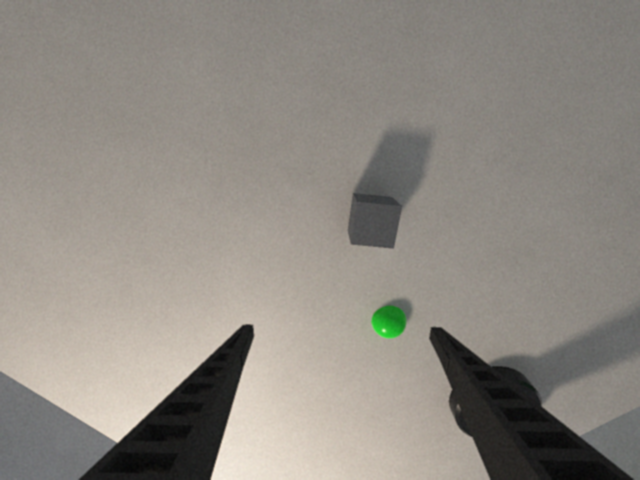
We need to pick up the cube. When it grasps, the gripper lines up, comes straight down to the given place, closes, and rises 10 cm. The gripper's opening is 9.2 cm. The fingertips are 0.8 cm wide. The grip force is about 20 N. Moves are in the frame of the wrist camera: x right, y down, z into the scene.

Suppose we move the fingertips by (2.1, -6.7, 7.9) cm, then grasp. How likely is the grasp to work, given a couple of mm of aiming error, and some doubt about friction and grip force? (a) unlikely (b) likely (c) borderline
b

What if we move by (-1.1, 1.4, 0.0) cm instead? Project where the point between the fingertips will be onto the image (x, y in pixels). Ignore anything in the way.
(321, 358)

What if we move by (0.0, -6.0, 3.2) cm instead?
(337, 221)

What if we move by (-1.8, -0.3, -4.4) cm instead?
(302, 360)

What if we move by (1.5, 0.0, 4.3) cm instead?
(358, 311)

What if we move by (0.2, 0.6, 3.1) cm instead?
(340, 324)

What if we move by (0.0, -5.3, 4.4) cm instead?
(336, 232)

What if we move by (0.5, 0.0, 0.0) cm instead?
(350, 331)

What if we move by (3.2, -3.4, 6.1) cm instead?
(378, 259)
